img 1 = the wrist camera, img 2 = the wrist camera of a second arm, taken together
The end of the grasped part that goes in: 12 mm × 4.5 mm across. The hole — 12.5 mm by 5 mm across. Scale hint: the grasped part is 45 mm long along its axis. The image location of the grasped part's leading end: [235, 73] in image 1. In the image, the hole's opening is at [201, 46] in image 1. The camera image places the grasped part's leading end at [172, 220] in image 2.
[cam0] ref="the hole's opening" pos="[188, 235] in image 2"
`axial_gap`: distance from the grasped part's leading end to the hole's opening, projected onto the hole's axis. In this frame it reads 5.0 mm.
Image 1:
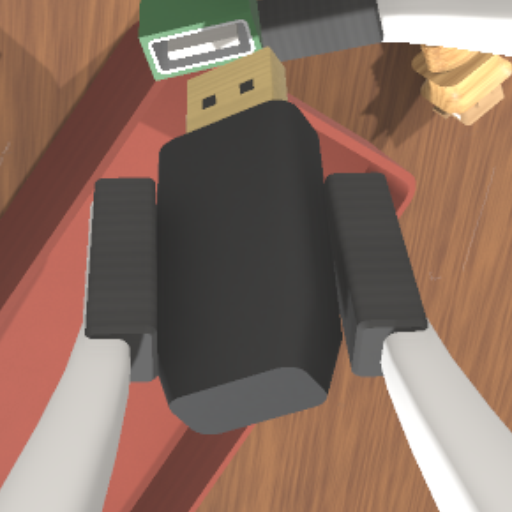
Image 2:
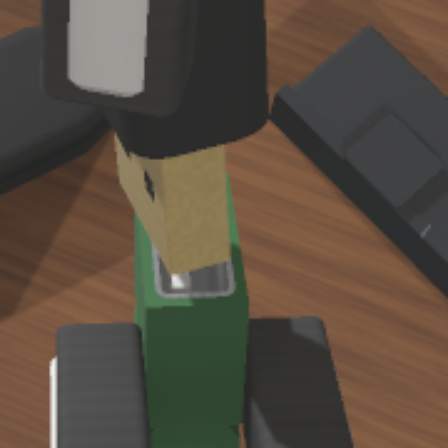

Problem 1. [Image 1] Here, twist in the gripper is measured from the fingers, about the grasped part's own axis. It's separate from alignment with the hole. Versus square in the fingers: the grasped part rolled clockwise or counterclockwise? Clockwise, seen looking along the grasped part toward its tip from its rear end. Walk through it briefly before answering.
Across its tip, its midline runs from [195, 90] to [277, 56]
Square in the fingers, that would run from [188, 72] to [282, 74]
So it's rolled about 31° counterclockwise
Answer: Counterclockwise
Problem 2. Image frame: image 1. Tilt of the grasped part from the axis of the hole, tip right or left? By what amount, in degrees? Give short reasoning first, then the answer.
Tip at [235, 73]
30 mm back along its center line: [242, 271]
If it were straight, that would be at [251, 255]
The difference has a component of 10.0 px left
At about 9.58 px/mm, that's 10.0 / 9.58 = 1.0 mm
Its rear end leans asin(1.0 / 30) = 2° that way, so its tip points right
Answer: Right, 2°
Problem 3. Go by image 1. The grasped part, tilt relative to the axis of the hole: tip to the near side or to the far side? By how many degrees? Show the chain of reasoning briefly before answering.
If it were straight, the grasped part would be seen about 39° from end-on
It's seen about 44° from end-on
Its rear end leans 44 - 39 = 5° to the far side, so its tip points to the near side
Answer: Near side, 5°
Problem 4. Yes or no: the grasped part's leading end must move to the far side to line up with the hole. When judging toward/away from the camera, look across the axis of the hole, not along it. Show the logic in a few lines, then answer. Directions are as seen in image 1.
Image 1: tip at [235, 73], hole at [201, 46]
Image 2: tip at [172, 220], hole at [188, 235]
Let g be the gap along the axis, d the offset away from image 1's camera, and s the offset to the right in image 1
s ≈ 4.1 mm
In image 1 it looks 3.6 mm out along the axis: 0.61 g + 0.79 d - 0.02 s = 3.6
In image 2 it looks -1.2 mm across the axis (right is positive): -0.99 d - 0.1 s = -1.2
Solving: g = 5.0 mm, d = 0.8 mm
Answer: No
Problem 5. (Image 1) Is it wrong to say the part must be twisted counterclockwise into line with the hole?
Yes
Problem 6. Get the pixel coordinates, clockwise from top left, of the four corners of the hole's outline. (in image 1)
[150, 43], [243, 21], [252, 50], [161, 71]
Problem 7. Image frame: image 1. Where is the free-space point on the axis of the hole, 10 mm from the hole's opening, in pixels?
[204, 96]
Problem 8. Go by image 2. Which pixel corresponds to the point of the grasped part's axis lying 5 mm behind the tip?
[168, 164]
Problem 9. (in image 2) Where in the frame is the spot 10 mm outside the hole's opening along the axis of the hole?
[192, 132]
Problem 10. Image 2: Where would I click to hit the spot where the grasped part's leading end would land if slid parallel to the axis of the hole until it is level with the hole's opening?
[171, 271]
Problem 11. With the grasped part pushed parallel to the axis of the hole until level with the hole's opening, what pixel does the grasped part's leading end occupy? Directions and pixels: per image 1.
[233, 49]
